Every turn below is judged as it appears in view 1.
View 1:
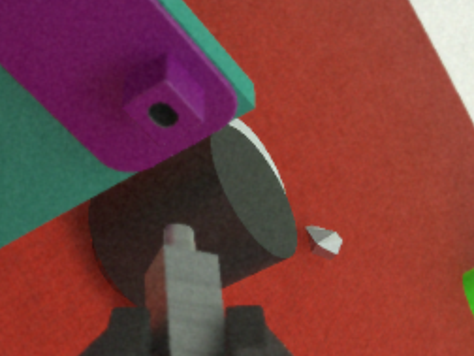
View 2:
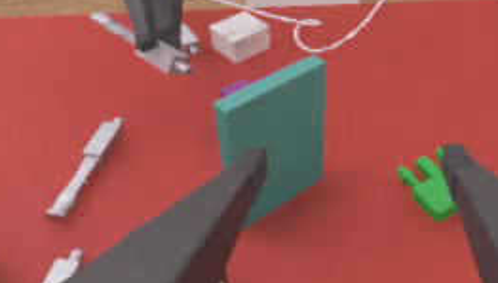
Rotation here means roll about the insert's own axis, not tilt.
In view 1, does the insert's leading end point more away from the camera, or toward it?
away
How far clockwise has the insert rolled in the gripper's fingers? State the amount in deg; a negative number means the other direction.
+24
